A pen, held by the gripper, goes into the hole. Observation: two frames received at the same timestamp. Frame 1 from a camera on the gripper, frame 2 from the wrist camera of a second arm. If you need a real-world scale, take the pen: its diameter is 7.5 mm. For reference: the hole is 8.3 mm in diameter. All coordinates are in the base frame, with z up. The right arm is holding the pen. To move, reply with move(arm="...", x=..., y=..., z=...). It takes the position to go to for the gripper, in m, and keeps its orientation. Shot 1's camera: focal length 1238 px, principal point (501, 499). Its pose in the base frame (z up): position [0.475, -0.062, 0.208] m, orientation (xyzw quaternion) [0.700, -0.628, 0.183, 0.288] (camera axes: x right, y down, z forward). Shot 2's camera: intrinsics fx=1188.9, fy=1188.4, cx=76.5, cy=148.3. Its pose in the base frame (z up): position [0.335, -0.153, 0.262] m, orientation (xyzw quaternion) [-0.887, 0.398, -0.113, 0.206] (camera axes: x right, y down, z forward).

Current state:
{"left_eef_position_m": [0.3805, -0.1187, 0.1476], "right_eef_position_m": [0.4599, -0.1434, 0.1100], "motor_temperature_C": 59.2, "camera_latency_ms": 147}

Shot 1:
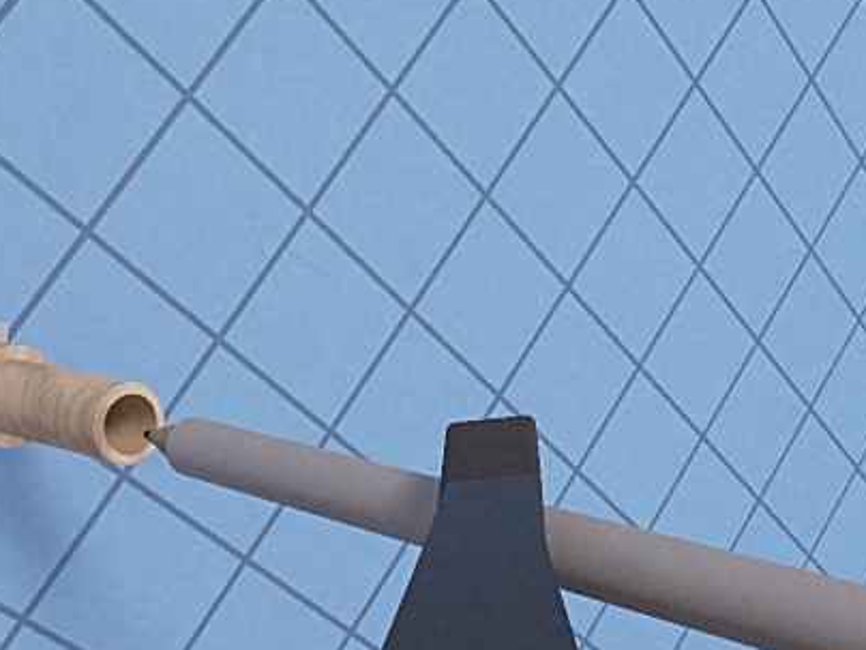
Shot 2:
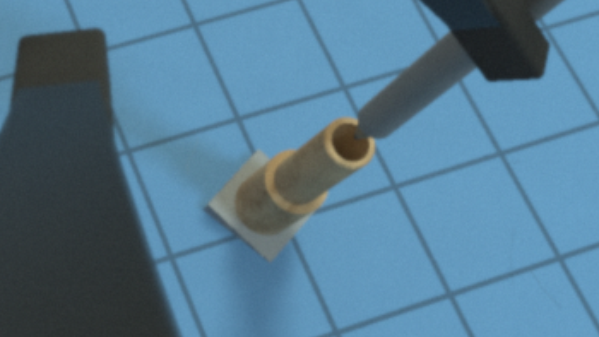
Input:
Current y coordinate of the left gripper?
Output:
-0.1187

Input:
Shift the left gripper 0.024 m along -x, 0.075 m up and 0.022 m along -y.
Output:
move(arm="left", x=0.3565, y=-0.1407, z=0.2226)
